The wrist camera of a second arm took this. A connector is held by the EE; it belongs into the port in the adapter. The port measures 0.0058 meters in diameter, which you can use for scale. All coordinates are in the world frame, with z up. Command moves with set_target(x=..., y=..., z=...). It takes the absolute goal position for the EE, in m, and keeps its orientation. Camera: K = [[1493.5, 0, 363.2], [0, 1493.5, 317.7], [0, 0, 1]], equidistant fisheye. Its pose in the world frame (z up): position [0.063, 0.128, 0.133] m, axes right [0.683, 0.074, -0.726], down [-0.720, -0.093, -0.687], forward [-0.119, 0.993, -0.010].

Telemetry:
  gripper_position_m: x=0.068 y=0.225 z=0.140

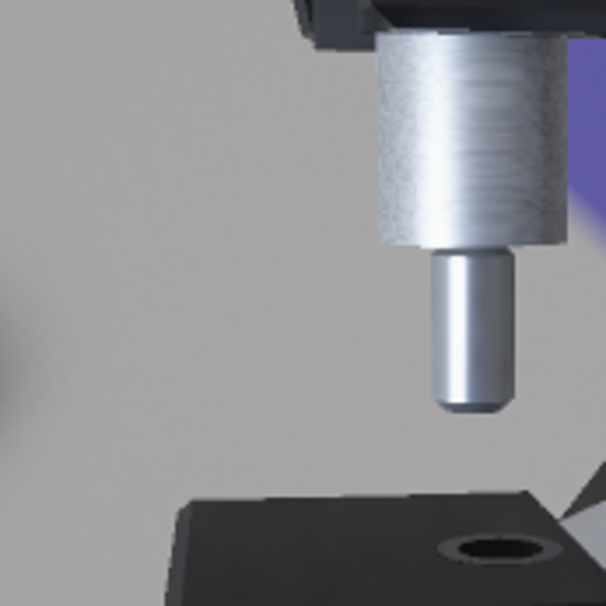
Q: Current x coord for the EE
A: 0.068 m
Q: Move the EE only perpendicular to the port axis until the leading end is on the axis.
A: set_target(x=0.069, y=0.225, z=0.139)
